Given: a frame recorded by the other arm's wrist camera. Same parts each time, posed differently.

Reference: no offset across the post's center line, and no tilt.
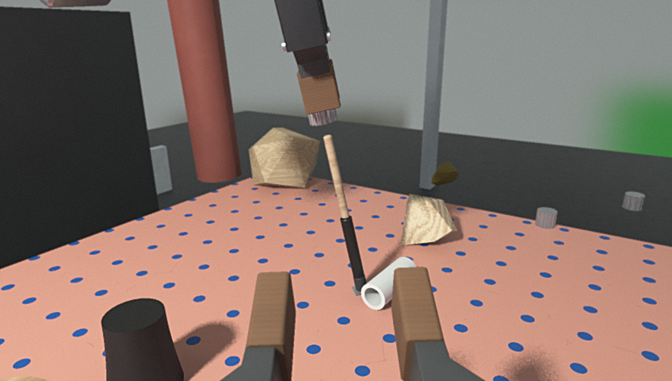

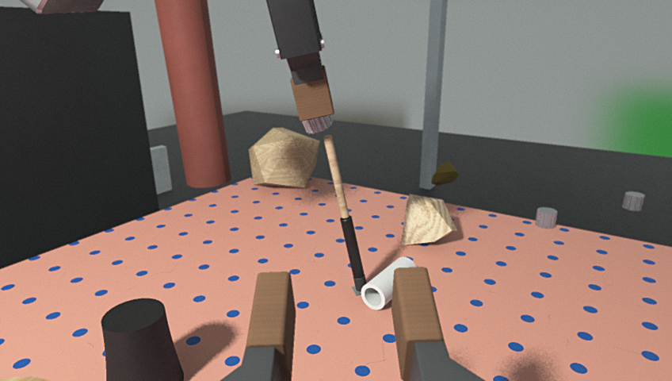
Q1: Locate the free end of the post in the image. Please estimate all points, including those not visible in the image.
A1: (327, 135)
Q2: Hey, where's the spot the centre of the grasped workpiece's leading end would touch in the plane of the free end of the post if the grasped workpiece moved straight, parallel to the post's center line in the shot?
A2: (322, 136)
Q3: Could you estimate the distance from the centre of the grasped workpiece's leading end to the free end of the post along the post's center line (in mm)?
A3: 6

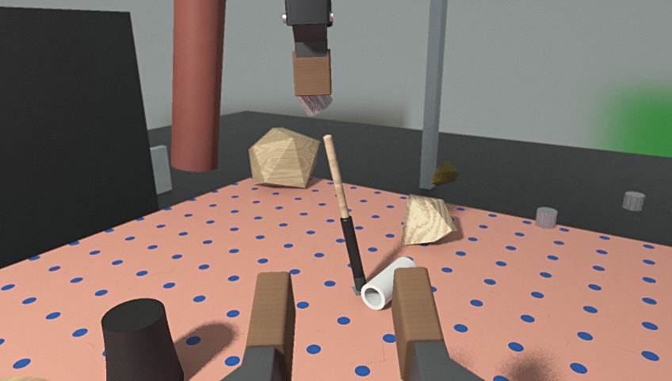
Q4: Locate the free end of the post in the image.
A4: (327, 135)
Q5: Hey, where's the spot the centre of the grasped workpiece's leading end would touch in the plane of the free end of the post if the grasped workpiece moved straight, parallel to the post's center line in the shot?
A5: (327, 137)
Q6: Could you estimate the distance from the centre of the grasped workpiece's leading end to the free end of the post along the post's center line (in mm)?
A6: 18

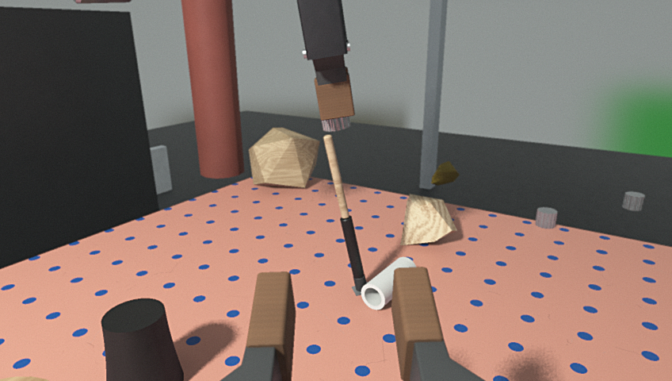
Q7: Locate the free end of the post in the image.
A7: (327, 135)
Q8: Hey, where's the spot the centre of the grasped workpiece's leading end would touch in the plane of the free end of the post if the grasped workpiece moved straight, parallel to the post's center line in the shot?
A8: (338, 131)
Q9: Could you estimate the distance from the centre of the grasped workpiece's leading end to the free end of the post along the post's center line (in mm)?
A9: 3

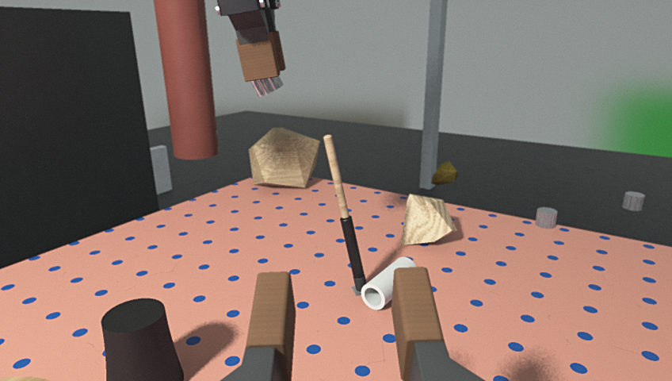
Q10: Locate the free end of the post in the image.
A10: (327, 135)
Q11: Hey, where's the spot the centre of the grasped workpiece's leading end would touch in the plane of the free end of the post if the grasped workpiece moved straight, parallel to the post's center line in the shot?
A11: (284, 139)
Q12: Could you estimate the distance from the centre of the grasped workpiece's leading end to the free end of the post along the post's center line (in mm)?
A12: 31

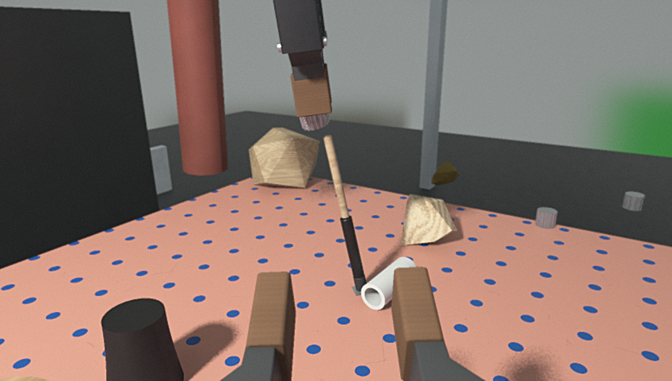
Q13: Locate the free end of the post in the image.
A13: (327, 135)
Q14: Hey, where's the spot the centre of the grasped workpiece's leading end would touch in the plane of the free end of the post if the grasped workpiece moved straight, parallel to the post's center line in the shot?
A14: (319, 137)
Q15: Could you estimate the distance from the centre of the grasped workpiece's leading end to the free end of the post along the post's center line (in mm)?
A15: 8

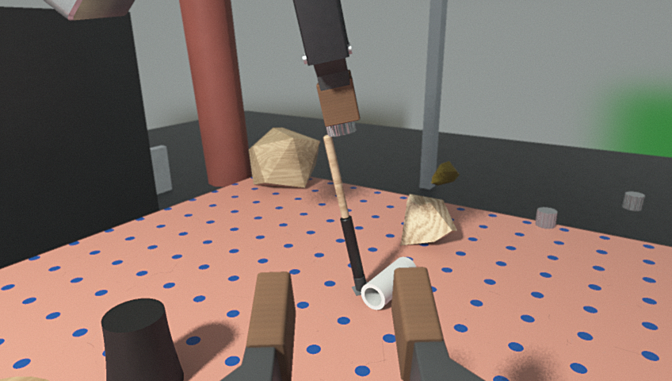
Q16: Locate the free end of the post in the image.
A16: (327, 135)
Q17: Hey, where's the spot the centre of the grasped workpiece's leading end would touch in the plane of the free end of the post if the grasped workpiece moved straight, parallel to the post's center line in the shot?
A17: (342, 135)
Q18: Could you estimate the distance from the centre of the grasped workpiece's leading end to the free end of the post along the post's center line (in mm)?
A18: 1

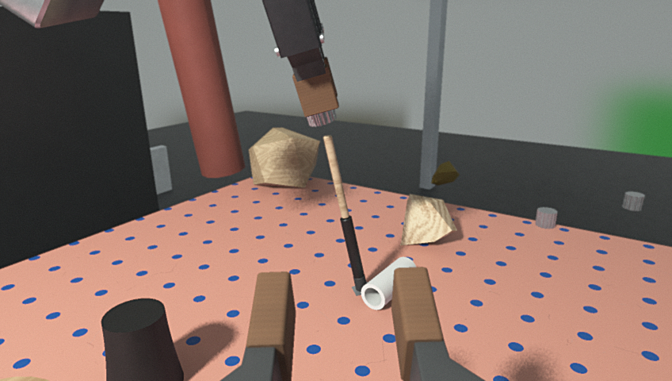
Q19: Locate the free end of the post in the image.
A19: (327, 135)
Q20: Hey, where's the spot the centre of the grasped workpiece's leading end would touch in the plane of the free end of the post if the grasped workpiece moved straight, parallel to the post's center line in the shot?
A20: (326, 137)
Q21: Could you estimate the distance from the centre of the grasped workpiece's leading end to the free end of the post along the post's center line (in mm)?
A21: 10
